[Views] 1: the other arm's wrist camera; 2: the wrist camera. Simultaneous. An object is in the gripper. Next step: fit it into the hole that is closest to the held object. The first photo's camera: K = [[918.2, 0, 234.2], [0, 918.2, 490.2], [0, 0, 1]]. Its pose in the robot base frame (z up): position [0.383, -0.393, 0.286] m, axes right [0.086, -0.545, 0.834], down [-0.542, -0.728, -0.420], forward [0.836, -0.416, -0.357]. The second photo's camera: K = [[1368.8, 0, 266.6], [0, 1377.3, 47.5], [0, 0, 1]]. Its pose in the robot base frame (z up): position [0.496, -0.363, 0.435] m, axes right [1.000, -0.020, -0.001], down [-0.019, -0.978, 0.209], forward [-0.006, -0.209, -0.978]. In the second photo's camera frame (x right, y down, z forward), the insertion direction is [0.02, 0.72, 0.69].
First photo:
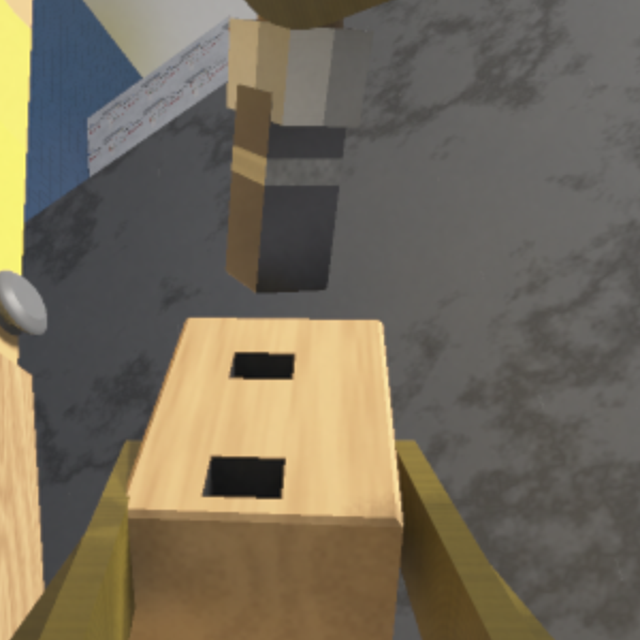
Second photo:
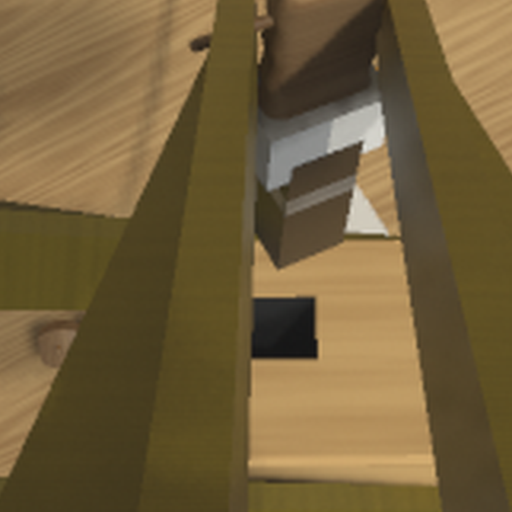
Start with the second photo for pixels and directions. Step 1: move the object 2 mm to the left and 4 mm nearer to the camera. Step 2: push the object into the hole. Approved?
No. That move goes the wrong way. Swing the object's rear end 5° to the left and 5° further from the camera, pivoting on its tip. Twist it 28° clockwise, as seen from its rear end. Shift the object 2 mm to the left and 4 mm further from the camera. Then push it straight in.
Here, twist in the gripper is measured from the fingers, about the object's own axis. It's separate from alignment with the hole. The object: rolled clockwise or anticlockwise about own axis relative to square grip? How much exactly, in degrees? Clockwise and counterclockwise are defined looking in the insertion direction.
anticlockwise, 28°
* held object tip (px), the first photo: (275, 281)
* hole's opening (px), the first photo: (244, 476)
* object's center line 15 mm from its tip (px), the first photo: (286, 161)
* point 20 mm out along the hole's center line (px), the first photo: (242, 350)
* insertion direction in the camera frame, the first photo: [0.02, 0.84, 0.54]
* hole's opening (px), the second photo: (279, 328)
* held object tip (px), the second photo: (292, 230)
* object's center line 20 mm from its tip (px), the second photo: (305, 139)
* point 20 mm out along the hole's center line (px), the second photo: (277, 246)
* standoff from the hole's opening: 29 mm
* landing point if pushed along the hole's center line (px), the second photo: (293, 352)
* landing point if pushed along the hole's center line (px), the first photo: (274, 470)
